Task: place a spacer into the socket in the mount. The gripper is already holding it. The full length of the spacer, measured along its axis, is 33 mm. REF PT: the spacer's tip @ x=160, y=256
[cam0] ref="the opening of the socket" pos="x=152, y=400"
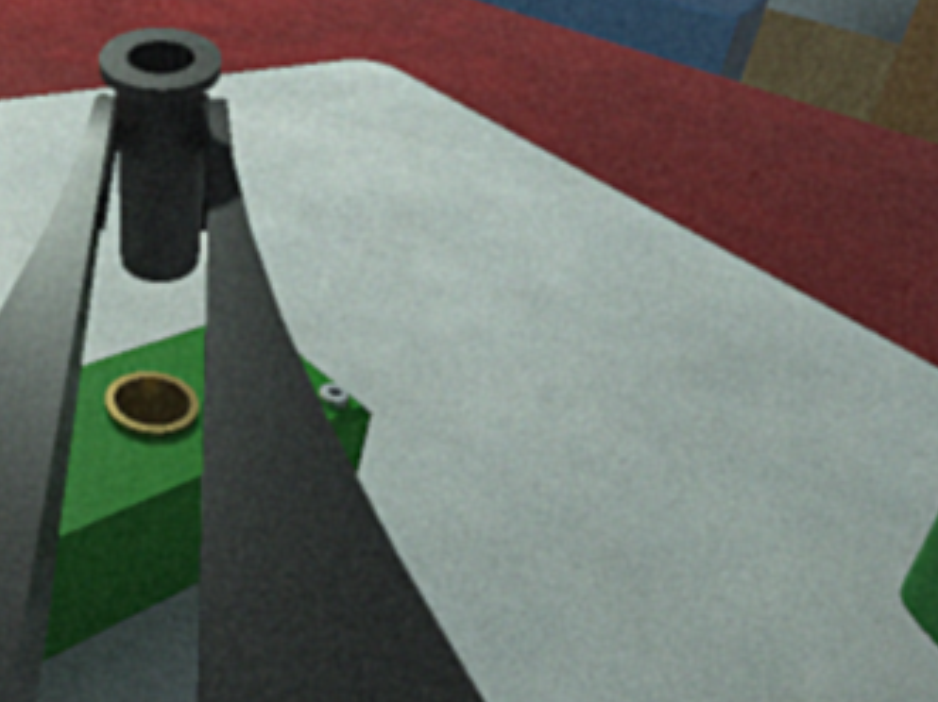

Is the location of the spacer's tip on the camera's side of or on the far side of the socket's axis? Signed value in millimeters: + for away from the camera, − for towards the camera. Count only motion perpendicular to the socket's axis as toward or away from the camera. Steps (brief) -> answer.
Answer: Leading end at x=160, y=256, socket at x=152, y=400
Gap along the axis ≈ 44.0 mm
Pushed straight in, it lands at x=128, y=495
Its miss has a component of 96.2 px towards the camera
Scale that way ≈ 3.96 px/mm
Offset = 96.2 / 3.96 = 24.3 mm
Answer: -24.3
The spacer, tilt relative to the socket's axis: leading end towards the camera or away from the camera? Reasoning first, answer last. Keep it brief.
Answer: If it were straight, the spacer would be seen about 59° from end-on
It's seen about 50° from end-on
Its top leans 59 - 50 = 9° towards the camera, so its leading end points away from the camera
Answer: Away
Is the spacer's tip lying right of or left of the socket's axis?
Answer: Left
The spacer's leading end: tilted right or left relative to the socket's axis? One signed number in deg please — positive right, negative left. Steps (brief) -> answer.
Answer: Leading end at x=160, y=256
30 mm back along its center line: x=160, y=76
If it were straight, that would be at x=185, y=62
The difference has a component of 22.4 px left
At about 7.67 px/mm, that's 22.4 / 7.67 = 2.9 mm
Its top leans asin(2.9 / 30) = 6° that way, so its leading end points right
Answer: 6
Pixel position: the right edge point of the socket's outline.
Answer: x=191, y=405
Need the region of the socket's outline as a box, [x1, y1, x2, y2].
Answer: [113, 376, 191, 426]
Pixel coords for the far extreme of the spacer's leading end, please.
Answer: x=163, y=231
